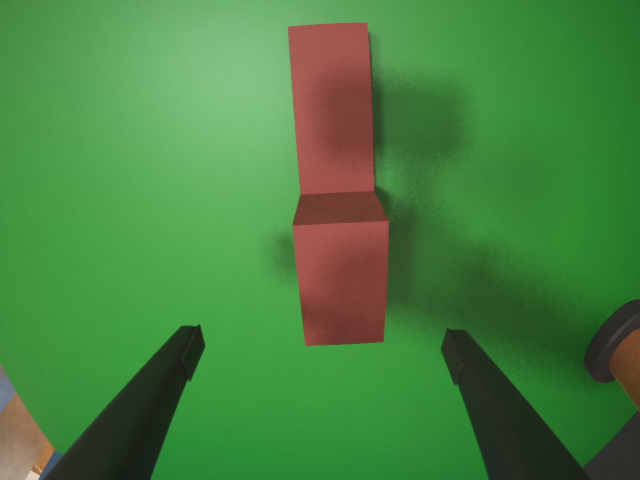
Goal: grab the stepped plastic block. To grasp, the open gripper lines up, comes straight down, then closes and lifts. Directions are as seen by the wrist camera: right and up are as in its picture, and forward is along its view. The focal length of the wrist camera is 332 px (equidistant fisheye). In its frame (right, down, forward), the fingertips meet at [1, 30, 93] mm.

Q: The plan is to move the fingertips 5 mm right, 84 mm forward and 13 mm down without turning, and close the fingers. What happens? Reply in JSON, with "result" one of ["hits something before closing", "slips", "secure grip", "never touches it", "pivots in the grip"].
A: {"result": "never touches it"}
